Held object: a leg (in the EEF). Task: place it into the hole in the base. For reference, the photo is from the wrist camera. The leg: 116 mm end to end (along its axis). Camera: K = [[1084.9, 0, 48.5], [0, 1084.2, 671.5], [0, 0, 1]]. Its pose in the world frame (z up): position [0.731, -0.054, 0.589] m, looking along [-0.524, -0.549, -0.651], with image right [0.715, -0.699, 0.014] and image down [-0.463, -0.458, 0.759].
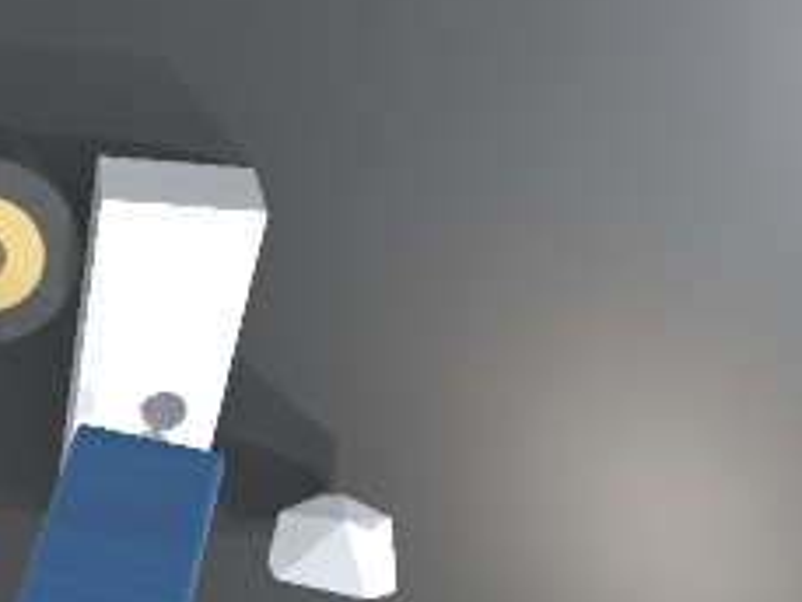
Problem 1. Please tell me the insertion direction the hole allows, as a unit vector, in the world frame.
[0.00, 0.00, -1.00]
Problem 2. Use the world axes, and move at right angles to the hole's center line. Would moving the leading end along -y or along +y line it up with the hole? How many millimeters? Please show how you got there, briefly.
Move right ≈ 3.1 mm, along [0.83, -0.56, 0.00]
Move farther from the camera ≈ 0.3 mm, along [-0.56, -0.83, 0.00]
y: 3.1 × -0.56 + 0.3 × -0.83 = -2.0 mm
Answer: -y, 2.0 mm
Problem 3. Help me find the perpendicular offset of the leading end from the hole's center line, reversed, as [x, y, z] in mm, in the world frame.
[2.4, -2.0, 0.0]
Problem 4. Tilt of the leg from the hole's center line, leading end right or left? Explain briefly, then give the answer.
Leading end at (153, 448)
30 mm back along its center line: (128, 536)
If it were straight, that would be at (164, 541)
The difference has a component of 35.8 px left
At about 5.0 px/mm, that's 35.8 / 5.0 = 7.2 mm
Its rear end leans asin(7.2 / 30) = 14° that way, so its leading end points right
Answer: right
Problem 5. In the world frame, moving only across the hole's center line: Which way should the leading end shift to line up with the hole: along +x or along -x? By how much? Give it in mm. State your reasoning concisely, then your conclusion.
Move right ≈ 3.1 mm, along [0.83, -0.56, 0.00]
Move farther from the camera ≈ 0.3 mm, along [-0.56, -0.83, 0.00]
x: 3.1 × 0.83 + 0.3 × -0.56 = 2.4 mm
Answer: +x, 2.4 mm
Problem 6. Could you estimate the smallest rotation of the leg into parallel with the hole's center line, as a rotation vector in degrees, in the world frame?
[11, 10, 0]
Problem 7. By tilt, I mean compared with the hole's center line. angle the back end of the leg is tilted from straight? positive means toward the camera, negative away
+3°
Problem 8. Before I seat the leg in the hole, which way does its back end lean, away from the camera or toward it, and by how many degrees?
Toward the camera, by 3 degrees.
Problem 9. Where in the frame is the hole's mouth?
(162, 411)
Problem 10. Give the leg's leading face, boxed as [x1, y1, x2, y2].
[131, 429, 175, 465]
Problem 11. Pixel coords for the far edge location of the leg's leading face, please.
(155, 465)
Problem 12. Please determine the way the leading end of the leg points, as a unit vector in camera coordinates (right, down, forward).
[0.23, -0.73, 0.64]
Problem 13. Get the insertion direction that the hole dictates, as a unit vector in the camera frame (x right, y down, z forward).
[-0.01, -0.76, 0.65]
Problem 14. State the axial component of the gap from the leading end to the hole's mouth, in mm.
12.7 mm
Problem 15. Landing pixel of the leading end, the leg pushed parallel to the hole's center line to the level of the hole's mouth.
(149, 413)
